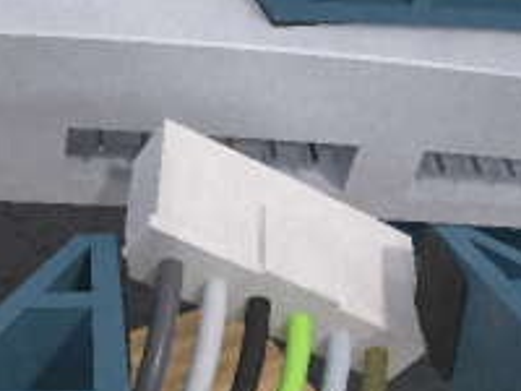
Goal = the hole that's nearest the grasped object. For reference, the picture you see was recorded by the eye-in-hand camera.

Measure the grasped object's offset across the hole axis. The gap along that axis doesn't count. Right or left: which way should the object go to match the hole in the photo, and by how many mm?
Left, 7.8 mm

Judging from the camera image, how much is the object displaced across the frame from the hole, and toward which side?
7.8 mm toward the right

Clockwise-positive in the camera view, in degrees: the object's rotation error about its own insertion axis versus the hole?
21°

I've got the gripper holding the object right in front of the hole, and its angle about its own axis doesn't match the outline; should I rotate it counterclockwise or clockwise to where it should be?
Rotate it 21° counterclockwise.

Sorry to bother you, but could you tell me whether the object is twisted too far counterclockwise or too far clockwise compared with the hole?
Clockwise

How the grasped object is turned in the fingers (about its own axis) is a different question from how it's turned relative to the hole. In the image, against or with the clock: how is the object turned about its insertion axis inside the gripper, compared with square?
with the clock

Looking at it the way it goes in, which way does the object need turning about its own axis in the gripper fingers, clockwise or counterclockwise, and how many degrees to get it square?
27° counterclockwise

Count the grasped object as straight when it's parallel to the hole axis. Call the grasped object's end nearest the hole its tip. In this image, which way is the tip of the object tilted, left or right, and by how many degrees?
Right, 8 degrees

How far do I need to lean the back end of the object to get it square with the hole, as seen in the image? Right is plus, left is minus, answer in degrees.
8°

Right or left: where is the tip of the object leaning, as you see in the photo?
right

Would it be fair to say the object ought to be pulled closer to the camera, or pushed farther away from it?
pulled

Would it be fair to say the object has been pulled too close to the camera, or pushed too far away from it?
pushed

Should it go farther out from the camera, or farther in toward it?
Farther in toward the camera, 3.0 mm.
